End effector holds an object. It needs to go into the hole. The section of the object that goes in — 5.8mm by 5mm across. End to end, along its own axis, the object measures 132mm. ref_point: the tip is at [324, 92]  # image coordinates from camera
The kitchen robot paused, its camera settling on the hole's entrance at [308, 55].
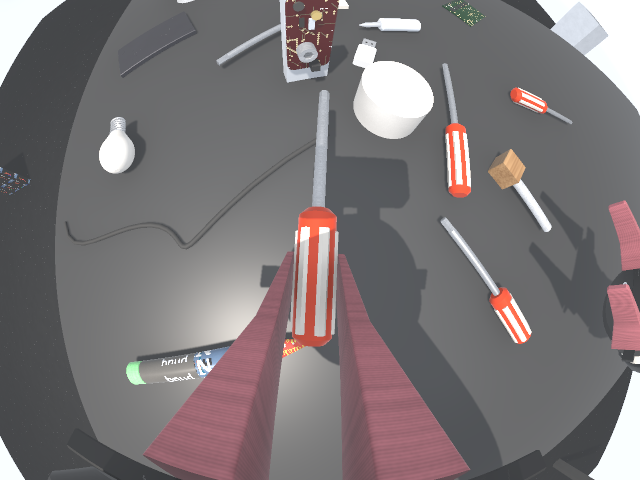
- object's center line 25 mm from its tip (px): [322, 124]
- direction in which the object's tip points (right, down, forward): [0.05, -0.98, 0.21]
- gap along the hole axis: 36.2 mm
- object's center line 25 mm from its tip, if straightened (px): [337, 126]
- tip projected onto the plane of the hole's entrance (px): [308, 53]

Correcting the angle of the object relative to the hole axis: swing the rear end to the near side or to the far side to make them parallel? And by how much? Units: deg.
far side, 12 deg

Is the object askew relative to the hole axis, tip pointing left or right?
right

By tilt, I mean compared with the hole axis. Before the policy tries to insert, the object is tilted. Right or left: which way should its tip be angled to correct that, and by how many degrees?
Left, 16 degrees

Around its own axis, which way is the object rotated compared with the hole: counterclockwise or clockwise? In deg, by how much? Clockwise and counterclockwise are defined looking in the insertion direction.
Unclear from this view: probably between 11 deg clockwise and 30 deg counterclockwise. A closer look or another angle would help.

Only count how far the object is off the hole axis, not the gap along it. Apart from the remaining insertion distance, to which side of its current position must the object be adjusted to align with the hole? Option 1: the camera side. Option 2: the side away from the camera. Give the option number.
2

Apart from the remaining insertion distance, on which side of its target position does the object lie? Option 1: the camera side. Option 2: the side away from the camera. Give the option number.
1
